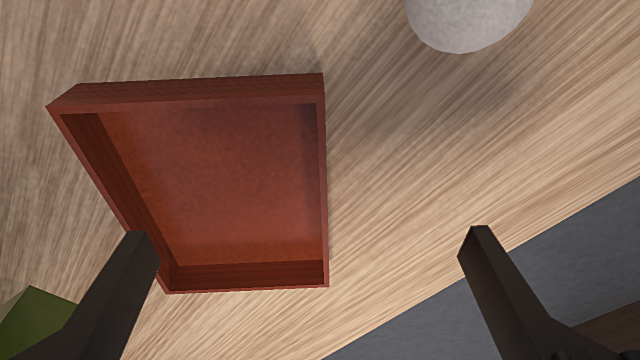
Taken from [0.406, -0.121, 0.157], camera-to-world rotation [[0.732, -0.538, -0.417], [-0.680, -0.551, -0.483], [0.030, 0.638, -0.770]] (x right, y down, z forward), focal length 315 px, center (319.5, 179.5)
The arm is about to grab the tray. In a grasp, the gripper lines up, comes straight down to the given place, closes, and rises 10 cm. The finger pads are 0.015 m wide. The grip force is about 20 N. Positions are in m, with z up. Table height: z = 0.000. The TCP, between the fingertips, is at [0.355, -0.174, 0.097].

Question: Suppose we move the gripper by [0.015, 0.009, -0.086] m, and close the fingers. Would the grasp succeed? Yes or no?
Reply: No

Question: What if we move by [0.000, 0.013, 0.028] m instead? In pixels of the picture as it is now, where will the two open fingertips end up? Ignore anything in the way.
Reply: [39, 329] and [484, 318]

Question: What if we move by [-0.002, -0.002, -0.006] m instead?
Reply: [164, 237] and [451, 232]
